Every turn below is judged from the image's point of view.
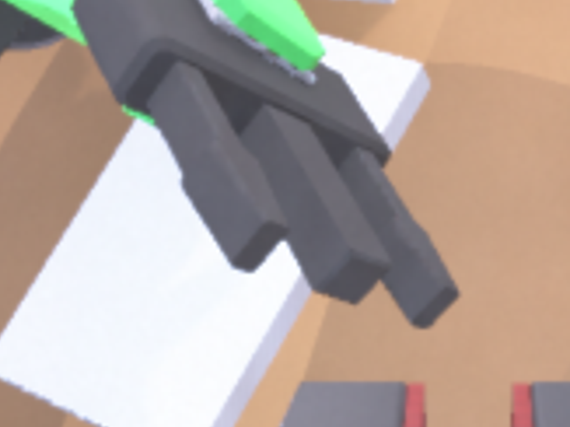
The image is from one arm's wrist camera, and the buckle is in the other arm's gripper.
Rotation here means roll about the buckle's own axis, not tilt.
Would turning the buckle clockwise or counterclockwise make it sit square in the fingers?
Clockwise
